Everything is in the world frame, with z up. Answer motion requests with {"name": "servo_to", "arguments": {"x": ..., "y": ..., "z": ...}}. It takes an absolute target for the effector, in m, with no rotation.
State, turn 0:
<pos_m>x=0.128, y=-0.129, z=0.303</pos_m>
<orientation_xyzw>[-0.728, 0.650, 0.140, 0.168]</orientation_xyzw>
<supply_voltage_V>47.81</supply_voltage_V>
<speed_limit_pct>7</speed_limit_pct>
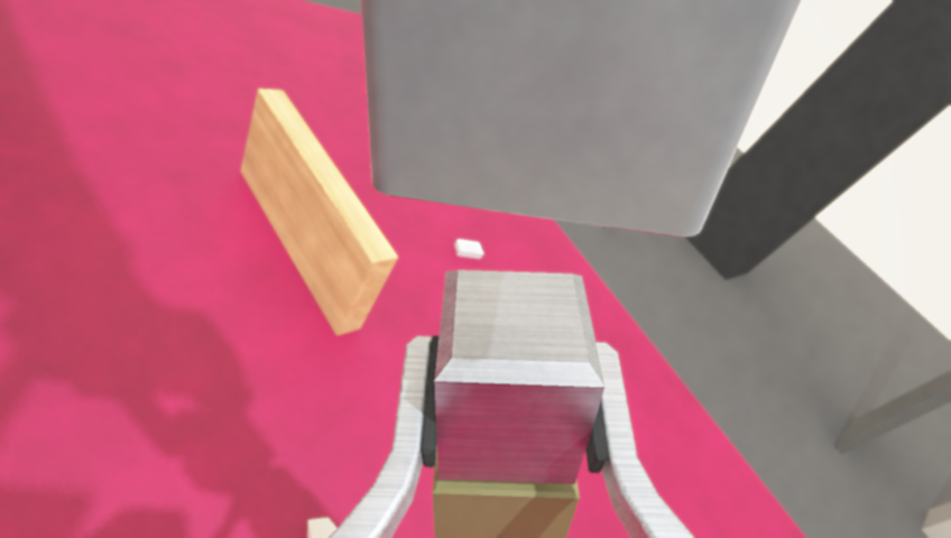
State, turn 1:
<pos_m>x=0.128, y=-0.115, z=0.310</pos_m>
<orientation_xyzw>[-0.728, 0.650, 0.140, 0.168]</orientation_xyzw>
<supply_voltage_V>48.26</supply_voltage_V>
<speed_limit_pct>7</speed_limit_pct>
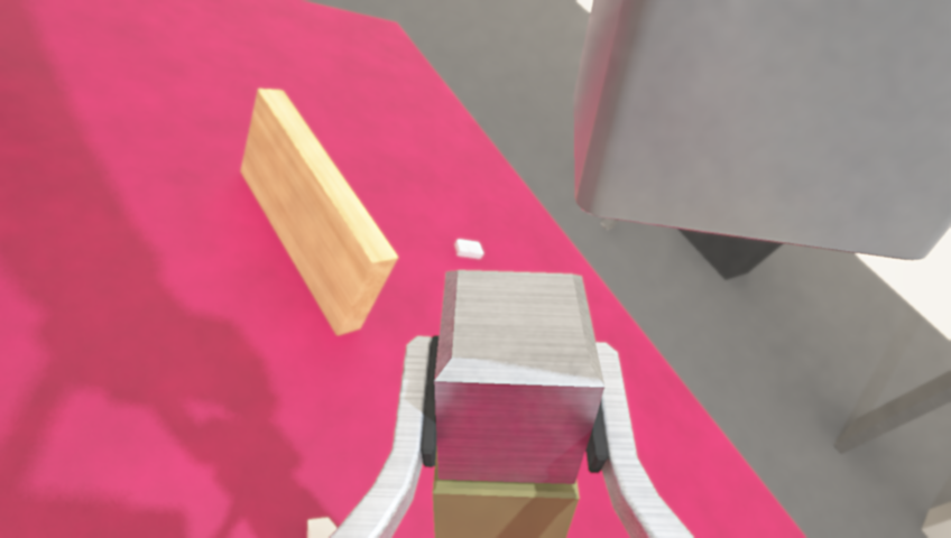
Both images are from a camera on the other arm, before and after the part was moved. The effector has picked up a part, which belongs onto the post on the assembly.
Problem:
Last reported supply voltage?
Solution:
48.26 V

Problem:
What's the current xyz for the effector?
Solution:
x=0.128, y=-0.115, z=0.310
